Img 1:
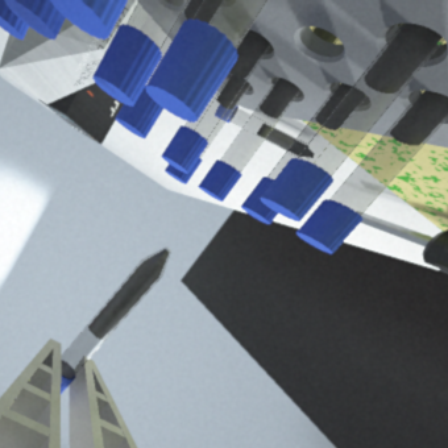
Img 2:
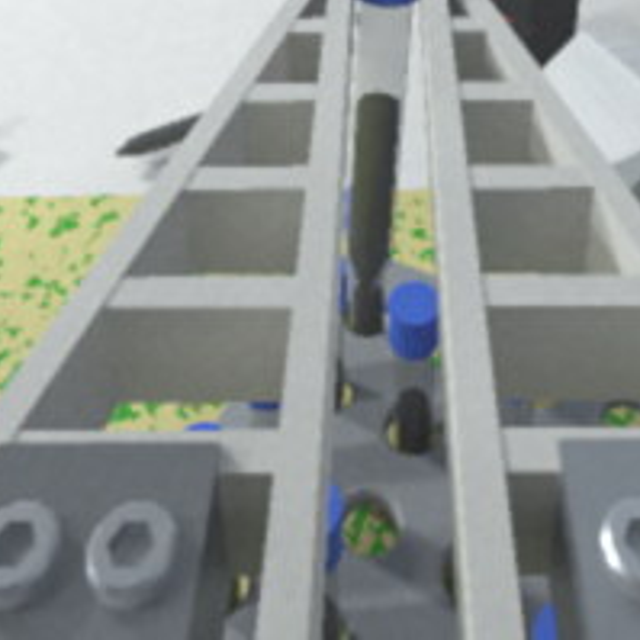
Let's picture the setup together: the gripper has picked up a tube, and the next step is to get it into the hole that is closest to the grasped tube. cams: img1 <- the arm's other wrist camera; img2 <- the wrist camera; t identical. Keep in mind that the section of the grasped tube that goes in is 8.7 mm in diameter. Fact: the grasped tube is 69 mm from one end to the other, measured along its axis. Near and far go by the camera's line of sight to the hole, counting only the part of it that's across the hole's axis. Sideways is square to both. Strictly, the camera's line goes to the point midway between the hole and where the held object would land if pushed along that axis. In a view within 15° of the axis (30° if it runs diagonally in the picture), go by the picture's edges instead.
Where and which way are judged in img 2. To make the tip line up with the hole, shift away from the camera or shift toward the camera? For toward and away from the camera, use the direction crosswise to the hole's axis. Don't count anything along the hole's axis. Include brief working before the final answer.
Img 2: tip at [365, 290], hole at [370, 522]
Img 1: tip at [168, 248], hole at [318, 45]
Let g be the gap along the axis, d the offset away from img 2's camera, and s the offset to the right in img 2
s ≈ 0.0 mm
In img 2 it looks 33.4 mm out along the axis: 0.5 g + 0.87 d = 33.4
In img 1 it looks 57.0 mm out along the axis: 0.91 g + 0.4 d - 0.13 s = 57.0
Solving: g = 61.2 mm, d = 3.2 mm
=> Toward

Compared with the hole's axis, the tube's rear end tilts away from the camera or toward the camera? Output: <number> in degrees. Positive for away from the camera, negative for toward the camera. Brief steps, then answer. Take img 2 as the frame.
If it were straight, the tube would be seen about 41° from end-on
It's seen about 46° from end-on
Its rear end leans 46 - 41 = 5° away from the camera, so its tip points toward the camera
=> +5

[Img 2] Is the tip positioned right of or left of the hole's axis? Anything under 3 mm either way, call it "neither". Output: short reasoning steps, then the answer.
Tip at [365, 290], hole at [370, 522]
Gap along the axis ≈ 61.5 mm
Pushed straight in, it lands at [369, 507]
Its miss has a component of 0.1 px left
Scale that way ≈ 4.89 px/mm
Offset = 0.1 / 4.89 = 0.0 mm
=> neither

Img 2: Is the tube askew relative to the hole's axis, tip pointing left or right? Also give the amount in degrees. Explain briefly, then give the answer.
Tip at [365, 290]
50 mm back along its center line: [383, 42]
If it were straight, that would be at [361, 57]
The difference has a component of 22.3 px right
At about 6.31 px/mm, that's 22.3 / 6.31 = 3.5 mm
Its rear end leans asin(3.5 / 50) = 4° that way, so its tip points left
=> Left, 4°
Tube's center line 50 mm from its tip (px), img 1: [78, 353]
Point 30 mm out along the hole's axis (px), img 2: [368, 424]
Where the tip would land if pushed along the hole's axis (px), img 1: [311, 48]
